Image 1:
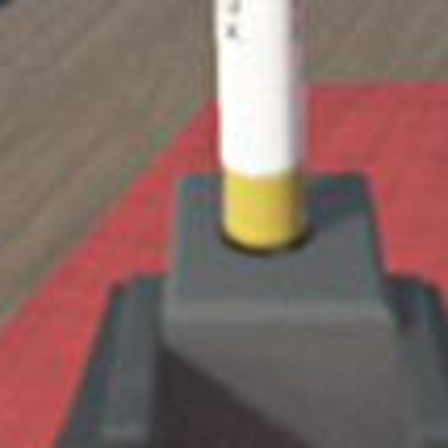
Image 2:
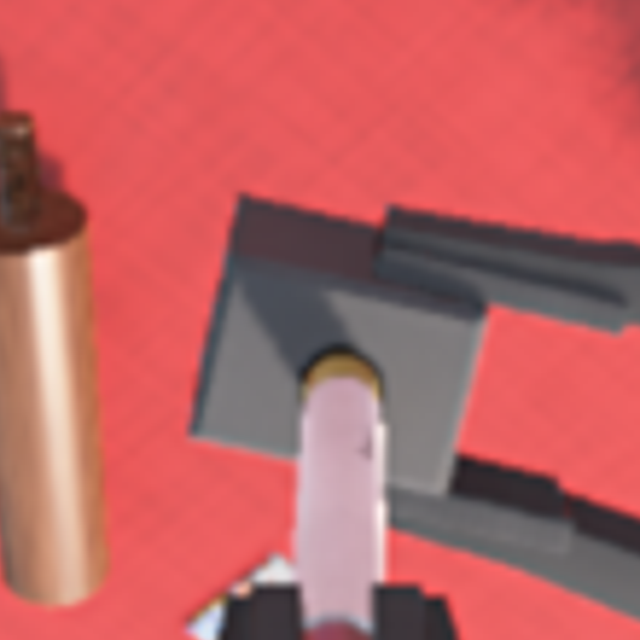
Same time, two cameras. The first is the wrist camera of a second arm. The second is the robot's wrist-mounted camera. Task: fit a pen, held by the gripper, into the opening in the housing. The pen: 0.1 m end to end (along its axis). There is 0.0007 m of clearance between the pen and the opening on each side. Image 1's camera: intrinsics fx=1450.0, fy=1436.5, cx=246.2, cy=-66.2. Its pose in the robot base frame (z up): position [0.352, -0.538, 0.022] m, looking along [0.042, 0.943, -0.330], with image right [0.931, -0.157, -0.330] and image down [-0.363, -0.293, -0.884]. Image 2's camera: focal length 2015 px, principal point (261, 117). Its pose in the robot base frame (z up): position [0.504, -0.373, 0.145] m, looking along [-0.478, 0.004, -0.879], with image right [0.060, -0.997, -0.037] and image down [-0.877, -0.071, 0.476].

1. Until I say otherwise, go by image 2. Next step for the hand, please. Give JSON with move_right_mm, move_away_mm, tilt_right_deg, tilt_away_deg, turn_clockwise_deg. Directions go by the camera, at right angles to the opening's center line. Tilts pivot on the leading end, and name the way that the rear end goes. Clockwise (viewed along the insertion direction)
{"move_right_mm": -0.2, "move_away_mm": -0.2, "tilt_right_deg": 2, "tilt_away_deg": -1, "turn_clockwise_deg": 0}
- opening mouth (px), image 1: (267, 232)
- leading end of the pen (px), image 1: (265, 231)
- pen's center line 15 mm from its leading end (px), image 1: (263, 117)
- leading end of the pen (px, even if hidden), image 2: (342, 389)
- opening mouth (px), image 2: (340, 386)
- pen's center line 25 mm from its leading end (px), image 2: (341, 454)
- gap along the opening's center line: 0 mm
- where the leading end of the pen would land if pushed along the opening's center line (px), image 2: (342, 388)
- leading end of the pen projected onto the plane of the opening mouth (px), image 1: (265, 233)
